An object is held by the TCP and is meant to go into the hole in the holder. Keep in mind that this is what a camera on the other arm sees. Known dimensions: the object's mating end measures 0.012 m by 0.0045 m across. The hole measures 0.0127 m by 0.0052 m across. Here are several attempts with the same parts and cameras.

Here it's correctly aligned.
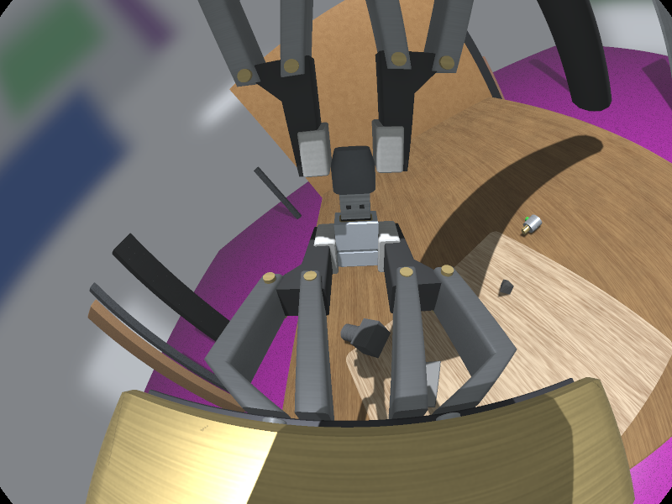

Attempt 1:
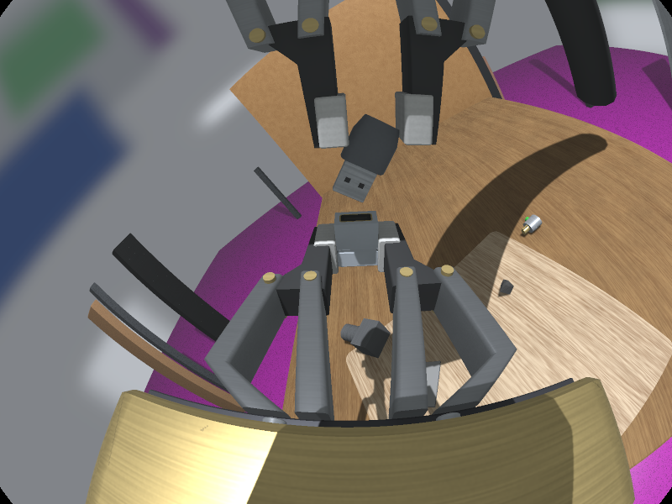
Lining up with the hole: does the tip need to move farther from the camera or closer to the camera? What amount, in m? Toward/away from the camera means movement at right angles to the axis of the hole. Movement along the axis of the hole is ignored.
0.0074 m farther

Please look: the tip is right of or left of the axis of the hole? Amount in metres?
0.0026 m left
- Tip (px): [347, 194]
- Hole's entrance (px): [355, 217]
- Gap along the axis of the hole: 0.0142 m

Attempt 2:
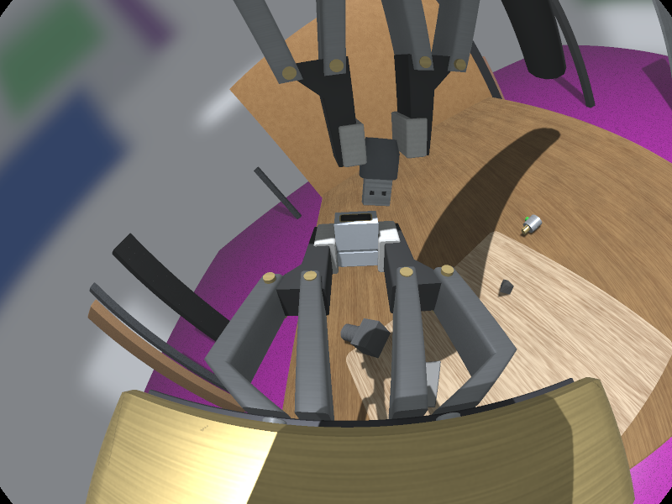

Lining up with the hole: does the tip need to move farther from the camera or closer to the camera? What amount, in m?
0.0091 m closer

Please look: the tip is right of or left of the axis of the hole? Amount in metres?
0.0087 m right
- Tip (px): [375, 204]
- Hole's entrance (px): [355, 217]
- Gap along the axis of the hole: 0.0013 m

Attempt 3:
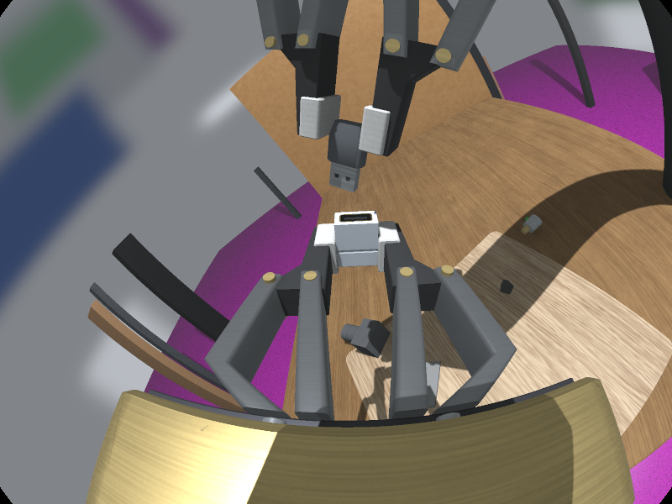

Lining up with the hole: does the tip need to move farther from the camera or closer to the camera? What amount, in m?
0.0120 m closer

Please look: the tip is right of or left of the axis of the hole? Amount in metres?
0.0045 m left
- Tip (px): [343, 186]
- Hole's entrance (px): [355, 217]
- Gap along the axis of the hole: 0.0090 m

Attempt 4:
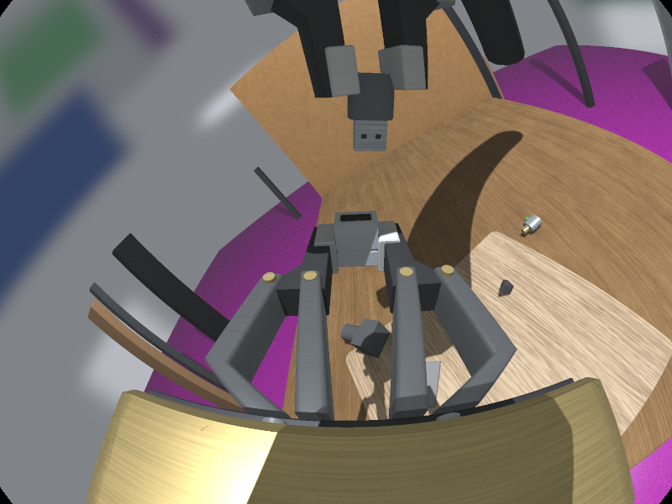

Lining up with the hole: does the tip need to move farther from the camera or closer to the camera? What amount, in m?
0.0035 m closer

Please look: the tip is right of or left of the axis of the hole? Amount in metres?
0.0065 m right
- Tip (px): [369, 149]
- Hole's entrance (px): [355, 217]
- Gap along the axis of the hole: 0.0279 m

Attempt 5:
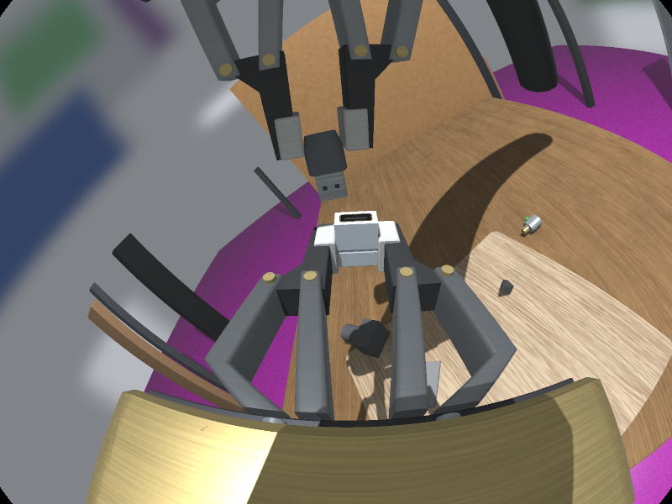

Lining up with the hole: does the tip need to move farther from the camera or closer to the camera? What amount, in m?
0.0101 m closer

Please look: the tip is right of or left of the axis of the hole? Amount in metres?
0.0086 m left
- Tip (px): [334, 197]
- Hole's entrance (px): [355, 217]
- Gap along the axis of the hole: 0.0051 m

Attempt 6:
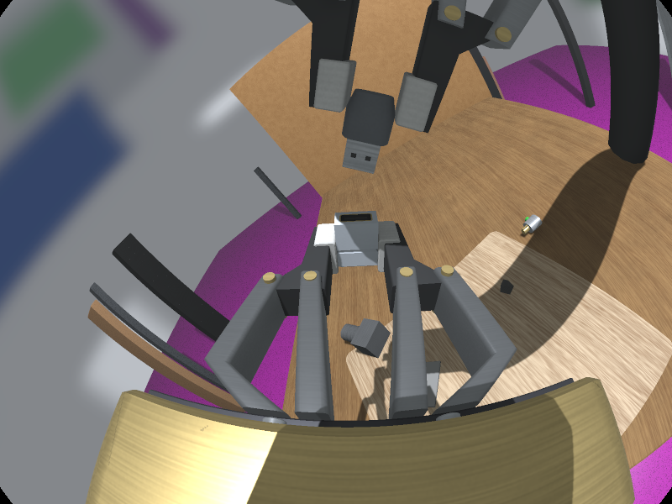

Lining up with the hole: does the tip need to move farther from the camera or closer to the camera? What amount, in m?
0.0001 m farther

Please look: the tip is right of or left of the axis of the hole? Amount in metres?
0.0021 m right
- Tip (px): [358, 168]
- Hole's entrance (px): [355, 217]
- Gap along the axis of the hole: 0.0218 m
